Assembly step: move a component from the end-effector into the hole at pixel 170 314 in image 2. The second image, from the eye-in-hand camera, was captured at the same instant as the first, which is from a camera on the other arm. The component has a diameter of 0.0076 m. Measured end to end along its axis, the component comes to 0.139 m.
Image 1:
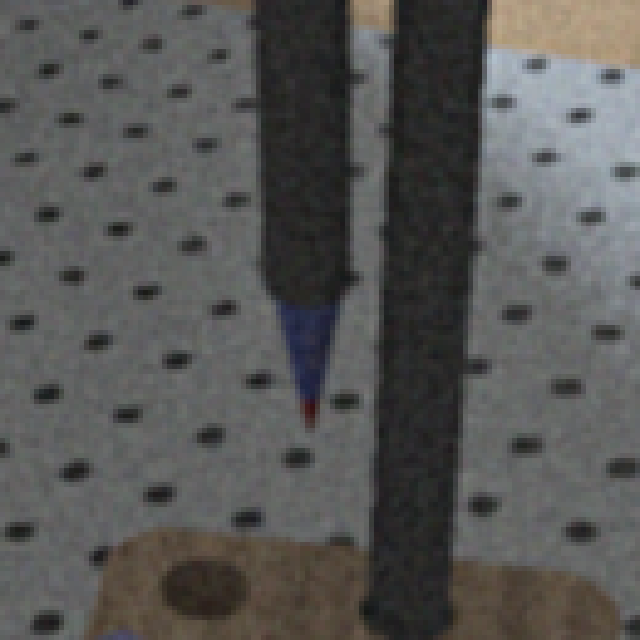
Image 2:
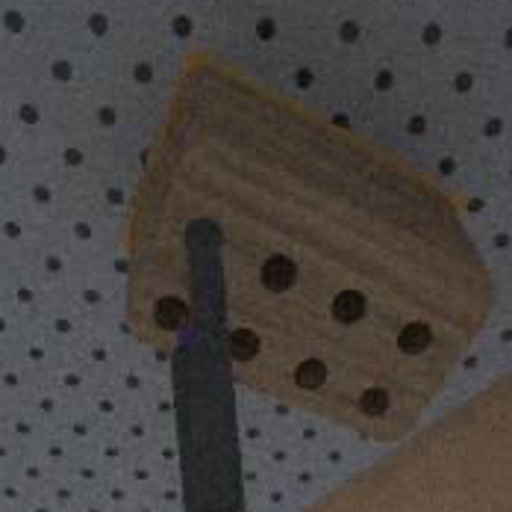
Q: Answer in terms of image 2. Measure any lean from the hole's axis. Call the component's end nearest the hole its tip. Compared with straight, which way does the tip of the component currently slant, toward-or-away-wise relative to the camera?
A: Toward the camera
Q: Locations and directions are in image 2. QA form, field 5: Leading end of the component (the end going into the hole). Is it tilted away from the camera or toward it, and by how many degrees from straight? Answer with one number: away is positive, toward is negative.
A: -3°
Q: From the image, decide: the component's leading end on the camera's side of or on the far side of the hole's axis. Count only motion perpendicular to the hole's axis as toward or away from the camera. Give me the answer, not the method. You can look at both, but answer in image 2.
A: camera's side
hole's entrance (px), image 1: (205, 588)
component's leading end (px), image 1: (310, 428)
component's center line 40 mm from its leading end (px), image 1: (302, 43)
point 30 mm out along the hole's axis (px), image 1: (203, 327)
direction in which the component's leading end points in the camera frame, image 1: [0.05, 0.79, 0.61]
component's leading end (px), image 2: (183, 317)
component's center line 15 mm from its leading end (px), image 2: (188, 356)
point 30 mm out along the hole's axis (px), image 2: (171, 381)
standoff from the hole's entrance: 19.4 mm
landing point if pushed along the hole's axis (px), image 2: (182, 275)
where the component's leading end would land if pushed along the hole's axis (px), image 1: (306, 594)
